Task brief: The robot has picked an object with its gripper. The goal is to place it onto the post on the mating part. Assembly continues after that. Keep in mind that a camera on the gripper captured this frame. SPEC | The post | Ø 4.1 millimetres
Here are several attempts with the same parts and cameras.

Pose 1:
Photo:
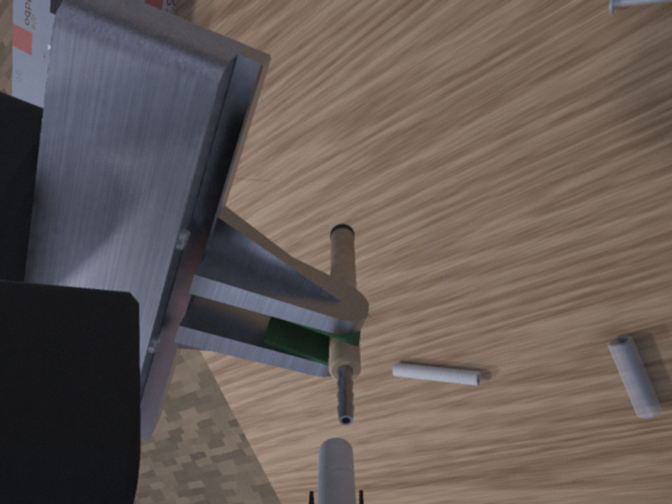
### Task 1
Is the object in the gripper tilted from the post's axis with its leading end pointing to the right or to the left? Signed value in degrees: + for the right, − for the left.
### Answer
-1
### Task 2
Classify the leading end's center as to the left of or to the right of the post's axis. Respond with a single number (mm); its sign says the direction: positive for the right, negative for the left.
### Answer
-2.2
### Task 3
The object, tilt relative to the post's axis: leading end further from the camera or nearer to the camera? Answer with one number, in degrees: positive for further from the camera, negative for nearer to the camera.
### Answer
+14
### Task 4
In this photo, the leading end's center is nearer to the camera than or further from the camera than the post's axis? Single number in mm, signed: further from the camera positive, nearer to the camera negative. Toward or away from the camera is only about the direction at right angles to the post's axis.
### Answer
-2.4
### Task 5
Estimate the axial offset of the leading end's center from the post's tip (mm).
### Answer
10.4 mm

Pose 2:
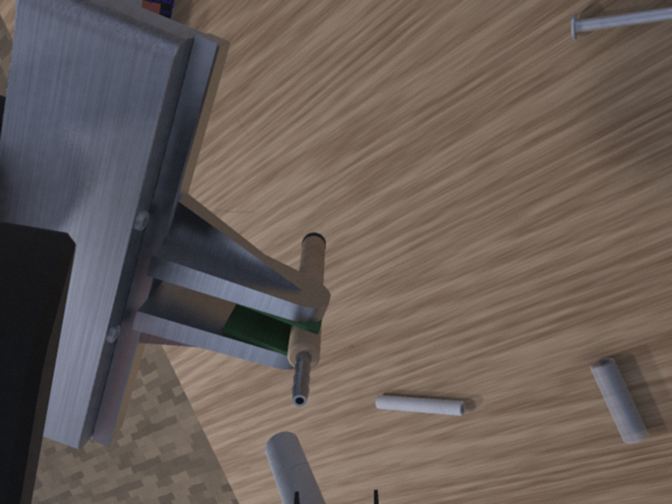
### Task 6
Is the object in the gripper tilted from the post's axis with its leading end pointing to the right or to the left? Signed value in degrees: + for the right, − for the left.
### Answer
-19
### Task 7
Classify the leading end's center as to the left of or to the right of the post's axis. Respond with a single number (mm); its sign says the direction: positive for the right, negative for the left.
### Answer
-2.8
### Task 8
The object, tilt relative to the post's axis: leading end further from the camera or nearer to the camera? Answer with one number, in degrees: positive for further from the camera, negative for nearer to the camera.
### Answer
+4
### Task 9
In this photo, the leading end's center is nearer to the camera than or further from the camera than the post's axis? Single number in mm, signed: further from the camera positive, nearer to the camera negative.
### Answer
+2.6
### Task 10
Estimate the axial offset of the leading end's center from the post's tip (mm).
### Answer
11.1 mm

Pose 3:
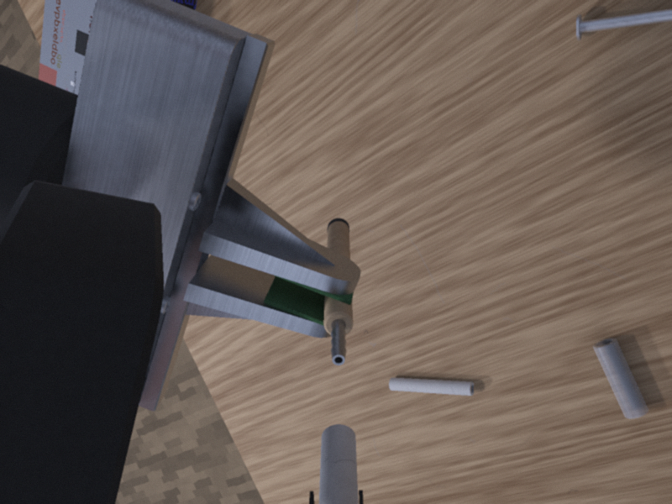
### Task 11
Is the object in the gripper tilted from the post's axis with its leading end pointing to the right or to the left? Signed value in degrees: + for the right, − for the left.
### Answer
0
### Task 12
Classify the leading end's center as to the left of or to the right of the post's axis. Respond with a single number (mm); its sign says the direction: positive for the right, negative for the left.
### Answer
0.0
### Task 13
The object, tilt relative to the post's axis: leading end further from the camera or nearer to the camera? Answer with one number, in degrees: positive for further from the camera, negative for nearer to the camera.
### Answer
0
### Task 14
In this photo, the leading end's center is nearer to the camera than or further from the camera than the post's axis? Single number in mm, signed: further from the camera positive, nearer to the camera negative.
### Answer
0.0
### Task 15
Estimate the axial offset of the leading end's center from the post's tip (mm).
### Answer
26.7 mm
